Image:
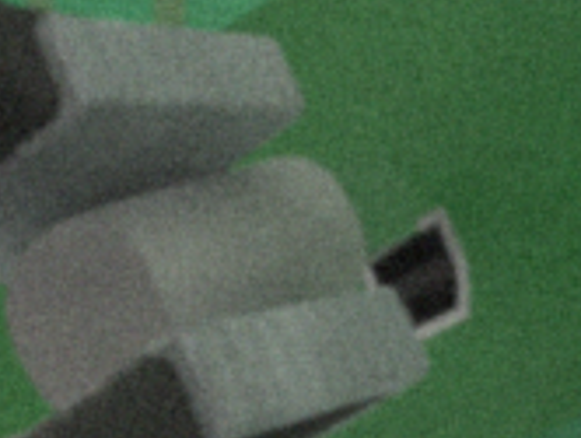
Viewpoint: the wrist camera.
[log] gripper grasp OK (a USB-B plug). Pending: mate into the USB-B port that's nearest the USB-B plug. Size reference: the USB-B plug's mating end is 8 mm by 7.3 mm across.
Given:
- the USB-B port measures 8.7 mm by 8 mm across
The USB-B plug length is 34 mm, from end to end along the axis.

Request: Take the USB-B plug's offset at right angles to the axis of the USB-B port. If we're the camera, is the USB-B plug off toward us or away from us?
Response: toward us

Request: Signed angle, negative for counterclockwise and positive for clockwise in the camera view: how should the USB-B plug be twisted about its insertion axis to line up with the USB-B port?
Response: 5°

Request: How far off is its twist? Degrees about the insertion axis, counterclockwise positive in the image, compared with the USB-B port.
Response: +5

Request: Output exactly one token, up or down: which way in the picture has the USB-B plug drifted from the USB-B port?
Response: up

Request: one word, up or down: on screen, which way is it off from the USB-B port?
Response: up

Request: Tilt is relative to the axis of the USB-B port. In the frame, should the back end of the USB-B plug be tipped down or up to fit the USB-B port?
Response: up

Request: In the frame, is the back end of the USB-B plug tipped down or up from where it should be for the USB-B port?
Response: down
